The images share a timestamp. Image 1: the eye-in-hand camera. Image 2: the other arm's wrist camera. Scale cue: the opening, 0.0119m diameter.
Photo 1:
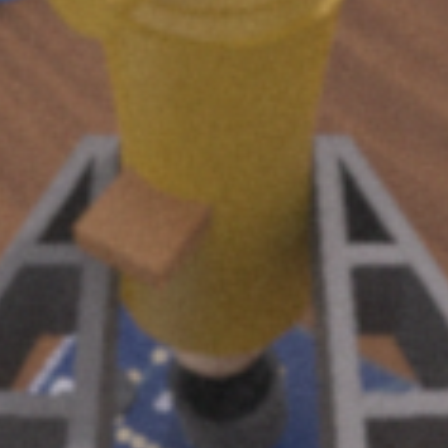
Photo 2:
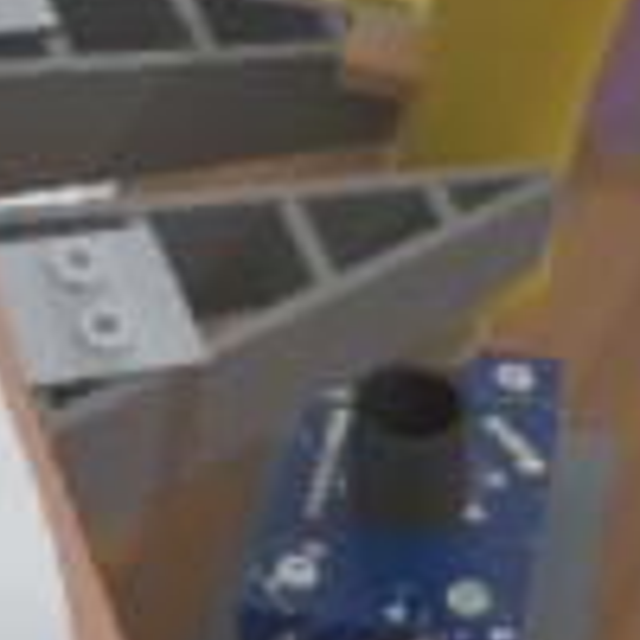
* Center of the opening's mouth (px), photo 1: (224, 378)
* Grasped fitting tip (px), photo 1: (216, 334)
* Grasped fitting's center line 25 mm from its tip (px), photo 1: (216, 207)
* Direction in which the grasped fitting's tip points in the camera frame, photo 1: [0.00, 0.76, 0.65]
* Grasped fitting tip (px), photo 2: (430, 334)
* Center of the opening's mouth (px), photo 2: (412, 404)
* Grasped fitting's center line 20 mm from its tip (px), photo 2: (468, 199)
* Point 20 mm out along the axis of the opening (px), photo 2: (418, 269)
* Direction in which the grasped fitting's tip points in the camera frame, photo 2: [-0.14, 0.79, 0.60]
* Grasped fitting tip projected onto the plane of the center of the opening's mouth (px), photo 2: (426, 400)
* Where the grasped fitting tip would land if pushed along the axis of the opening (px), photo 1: (224, 365)
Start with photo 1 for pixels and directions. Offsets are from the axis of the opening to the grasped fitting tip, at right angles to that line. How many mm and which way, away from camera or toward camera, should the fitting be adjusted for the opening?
1.7 mm toward the camera.
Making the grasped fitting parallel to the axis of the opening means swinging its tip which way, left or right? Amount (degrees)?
7.3° right
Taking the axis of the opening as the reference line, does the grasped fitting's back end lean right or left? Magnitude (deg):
7.3° right
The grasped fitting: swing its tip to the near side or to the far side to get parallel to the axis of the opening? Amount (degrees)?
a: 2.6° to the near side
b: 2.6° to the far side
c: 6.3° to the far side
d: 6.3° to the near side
c
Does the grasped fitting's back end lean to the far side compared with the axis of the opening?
Yes
